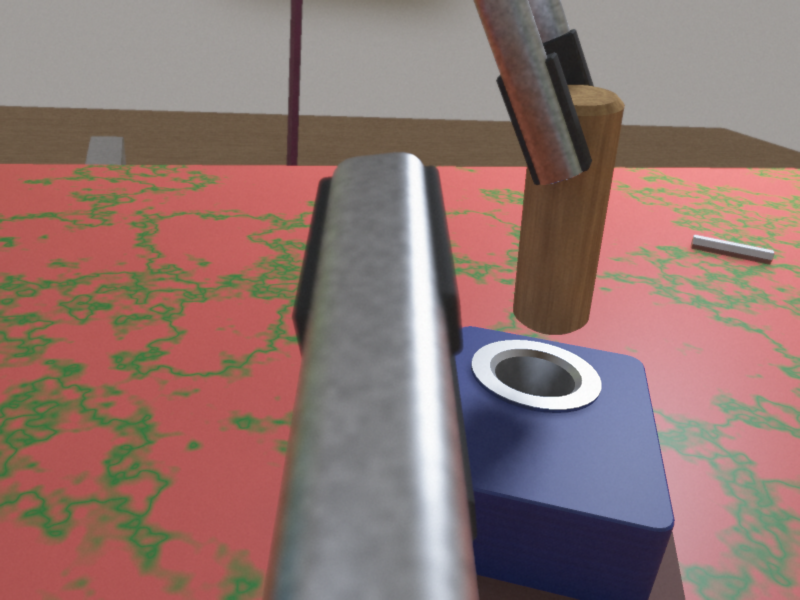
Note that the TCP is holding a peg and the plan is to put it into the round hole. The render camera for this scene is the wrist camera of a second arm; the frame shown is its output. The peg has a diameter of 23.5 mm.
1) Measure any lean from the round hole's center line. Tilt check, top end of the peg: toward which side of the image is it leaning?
Left
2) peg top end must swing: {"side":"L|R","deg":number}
{"side":"R","deg":4}
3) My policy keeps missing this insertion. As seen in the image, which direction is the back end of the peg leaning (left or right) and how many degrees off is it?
Left, 4 degrees
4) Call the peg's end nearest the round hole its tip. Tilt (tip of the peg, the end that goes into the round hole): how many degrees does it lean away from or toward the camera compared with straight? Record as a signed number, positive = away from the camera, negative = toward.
8°
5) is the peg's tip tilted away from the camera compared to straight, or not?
yes
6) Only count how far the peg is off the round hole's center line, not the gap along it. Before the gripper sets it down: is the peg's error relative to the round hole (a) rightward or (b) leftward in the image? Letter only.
a
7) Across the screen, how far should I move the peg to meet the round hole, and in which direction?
0.8 mm to the left
